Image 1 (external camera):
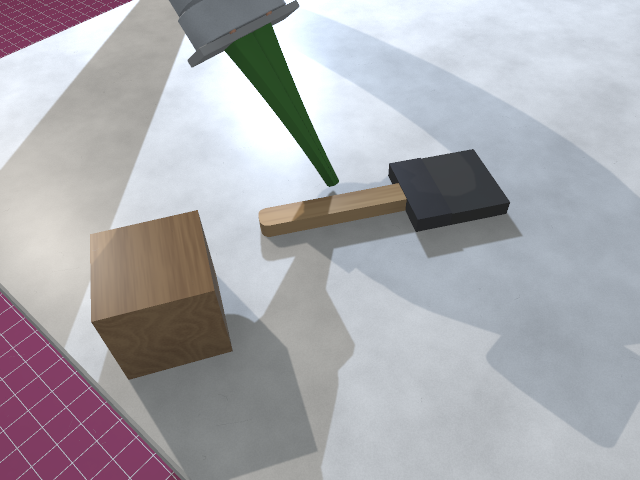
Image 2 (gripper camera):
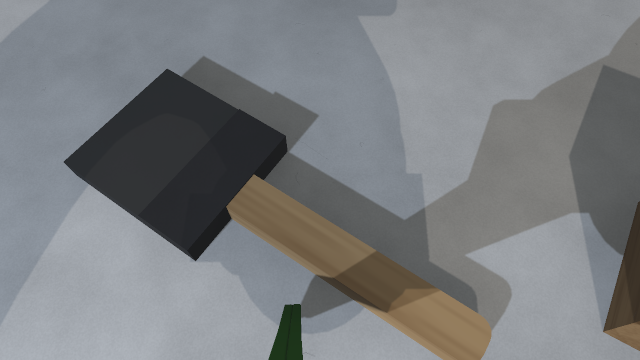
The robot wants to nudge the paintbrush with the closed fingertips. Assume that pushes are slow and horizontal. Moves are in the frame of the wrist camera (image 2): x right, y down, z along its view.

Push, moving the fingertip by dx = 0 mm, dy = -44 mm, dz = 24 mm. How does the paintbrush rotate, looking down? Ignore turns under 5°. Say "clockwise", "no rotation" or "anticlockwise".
anticlockwise

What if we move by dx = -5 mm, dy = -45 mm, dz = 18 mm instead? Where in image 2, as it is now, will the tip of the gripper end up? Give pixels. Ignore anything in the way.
(283, 190)

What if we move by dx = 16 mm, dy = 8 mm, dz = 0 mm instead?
(337, 336)
